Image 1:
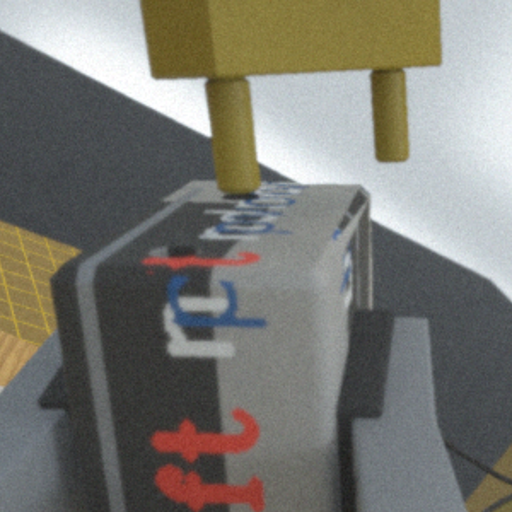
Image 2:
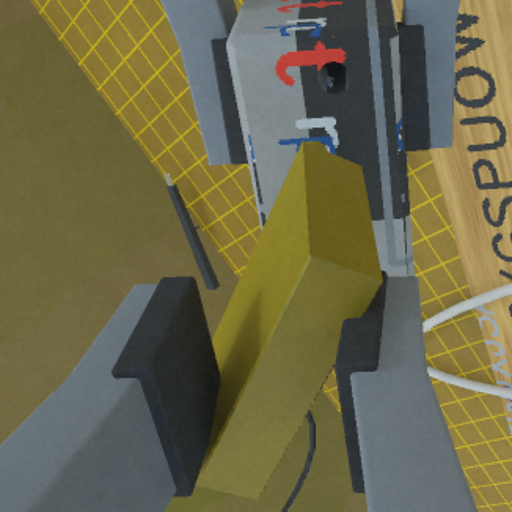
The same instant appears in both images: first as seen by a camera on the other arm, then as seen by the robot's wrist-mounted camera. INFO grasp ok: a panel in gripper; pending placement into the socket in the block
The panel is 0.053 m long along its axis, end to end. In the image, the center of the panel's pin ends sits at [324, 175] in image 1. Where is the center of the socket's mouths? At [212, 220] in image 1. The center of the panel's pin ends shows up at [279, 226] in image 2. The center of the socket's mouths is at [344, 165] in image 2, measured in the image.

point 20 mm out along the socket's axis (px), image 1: [199, 70]
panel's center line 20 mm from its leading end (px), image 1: [312, 29]
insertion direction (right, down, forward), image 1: [-0.02, 0.91, 0.41]
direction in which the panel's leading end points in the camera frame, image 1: [0.04, 0.93, 0.37]
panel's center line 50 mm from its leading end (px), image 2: [280, 379]
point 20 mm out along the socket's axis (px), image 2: [344, 208]
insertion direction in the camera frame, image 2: [-0.08, -0.61, 0.79]
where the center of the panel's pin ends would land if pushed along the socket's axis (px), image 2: [281, 215]
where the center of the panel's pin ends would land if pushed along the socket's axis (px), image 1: [325, 208]
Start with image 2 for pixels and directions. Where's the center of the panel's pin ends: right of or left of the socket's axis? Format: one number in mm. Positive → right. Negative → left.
-12.3
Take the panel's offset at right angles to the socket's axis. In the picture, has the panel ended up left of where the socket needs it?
Yes
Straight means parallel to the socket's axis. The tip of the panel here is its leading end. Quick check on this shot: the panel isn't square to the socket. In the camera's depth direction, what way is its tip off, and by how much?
Toward the camera, 2°
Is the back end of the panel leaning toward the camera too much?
No
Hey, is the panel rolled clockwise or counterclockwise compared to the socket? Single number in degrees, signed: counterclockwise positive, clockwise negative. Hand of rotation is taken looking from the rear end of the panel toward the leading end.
-31
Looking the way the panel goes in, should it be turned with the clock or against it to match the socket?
Against it
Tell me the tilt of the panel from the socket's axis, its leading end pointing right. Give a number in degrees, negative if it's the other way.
-4
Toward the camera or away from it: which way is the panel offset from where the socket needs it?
Away
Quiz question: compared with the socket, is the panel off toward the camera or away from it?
Away from it
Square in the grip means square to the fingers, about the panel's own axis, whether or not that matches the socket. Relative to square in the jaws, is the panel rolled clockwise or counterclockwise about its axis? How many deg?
clockwise, 31°
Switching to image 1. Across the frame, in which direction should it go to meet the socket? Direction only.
left
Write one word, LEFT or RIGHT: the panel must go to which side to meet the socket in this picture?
LEFT
